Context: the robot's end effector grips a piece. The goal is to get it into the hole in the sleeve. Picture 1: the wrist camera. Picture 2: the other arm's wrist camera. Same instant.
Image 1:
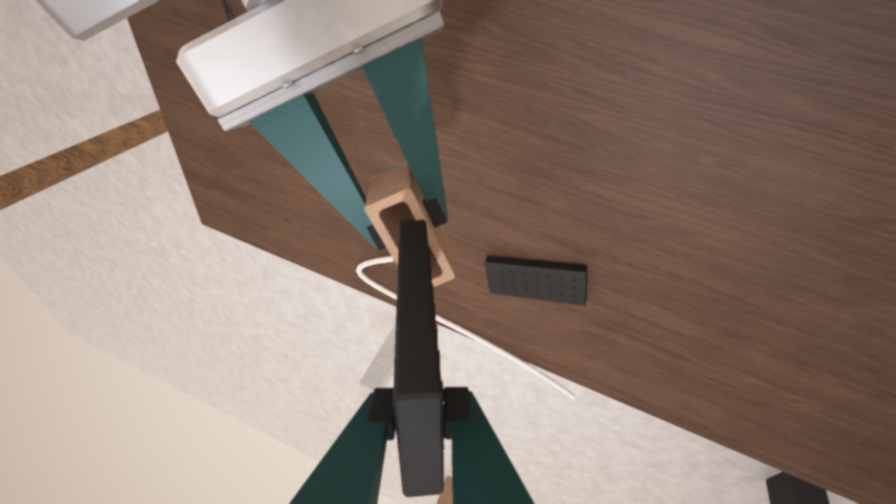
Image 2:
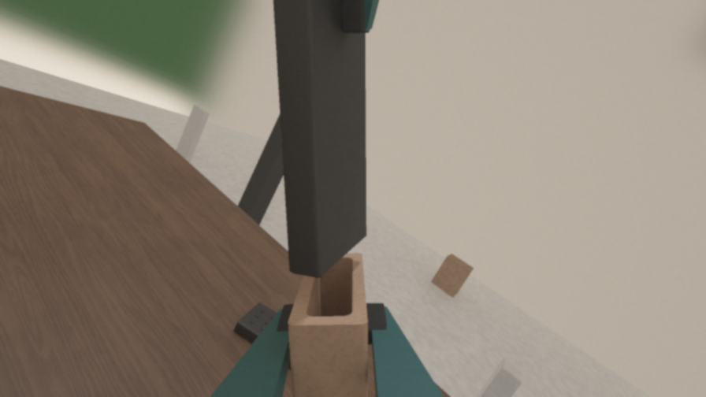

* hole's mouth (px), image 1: (412, 245)
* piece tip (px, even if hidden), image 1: (414, 260)
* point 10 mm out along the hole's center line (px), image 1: (412, 255)
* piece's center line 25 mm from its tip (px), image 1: (415, 291)
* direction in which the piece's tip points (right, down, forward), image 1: [-0.09, -0.50, 0.86]
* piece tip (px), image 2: (333, 252)
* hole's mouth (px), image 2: (332, 281)
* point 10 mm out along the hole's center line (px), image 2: (332, 257)
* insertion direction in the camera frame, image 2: [0.01, 0.98, 0.21]
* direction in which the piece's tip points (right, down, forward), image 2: [0.01, 0.98, 0.21]
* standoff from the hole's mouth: 10.6 mm
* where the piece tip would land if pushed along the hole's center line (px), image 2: (334, 277)
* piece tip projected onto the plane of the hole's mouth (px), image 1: (414, 249)

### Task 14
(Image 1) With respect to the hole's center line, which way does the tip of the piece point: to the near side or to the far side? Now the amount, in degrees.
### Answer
0°

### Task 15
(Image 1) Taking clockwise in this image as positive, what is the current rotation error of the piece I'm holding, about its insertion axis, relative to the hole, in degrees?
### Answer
+23°

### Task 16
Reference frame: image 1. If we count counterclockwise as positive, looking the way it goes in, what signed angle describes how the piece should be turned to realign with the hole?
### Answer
23°

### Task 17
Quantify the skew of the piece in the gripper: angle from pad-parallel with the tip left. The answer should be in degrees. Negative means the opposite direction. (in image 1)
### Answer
4

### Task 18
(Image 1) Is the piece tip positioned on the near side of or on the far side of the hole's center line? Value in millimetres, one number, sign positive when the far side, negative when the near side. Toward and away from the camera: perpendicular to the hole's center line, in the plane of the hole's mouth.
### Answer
2.8

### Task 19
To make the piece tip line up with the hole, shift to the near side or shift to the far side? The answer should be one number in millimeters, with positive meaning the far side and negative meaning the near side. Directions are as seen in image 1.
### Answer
-2.8

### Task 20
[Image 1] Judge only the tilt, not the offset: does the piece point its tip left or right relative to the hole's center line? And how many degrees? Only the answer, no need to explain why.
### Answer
0°
